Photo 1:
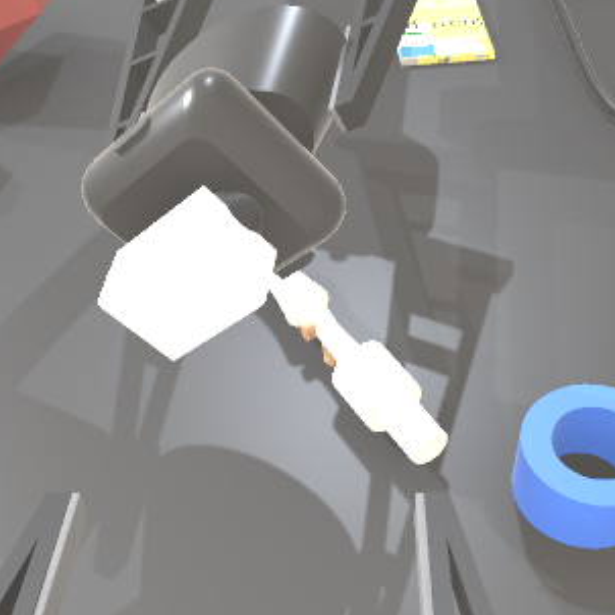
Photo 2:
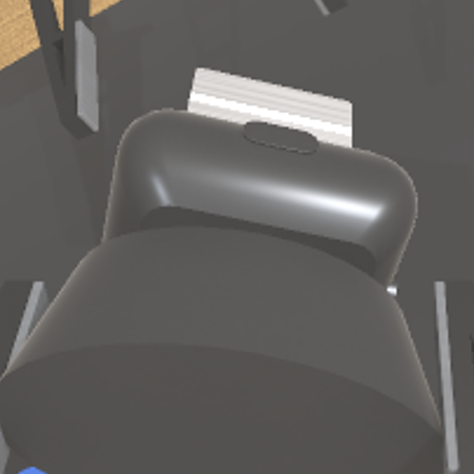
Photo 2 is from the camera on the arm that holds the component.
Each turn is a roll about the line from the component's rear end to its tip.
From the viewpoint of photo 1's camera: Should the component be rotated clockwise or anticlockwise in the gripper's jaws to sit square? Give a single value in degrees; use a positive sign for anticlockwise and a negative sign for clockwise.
-15

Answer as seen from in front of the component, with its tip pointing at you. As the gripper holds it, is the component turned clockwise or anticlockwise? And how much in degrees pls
anticlockwise, 15°
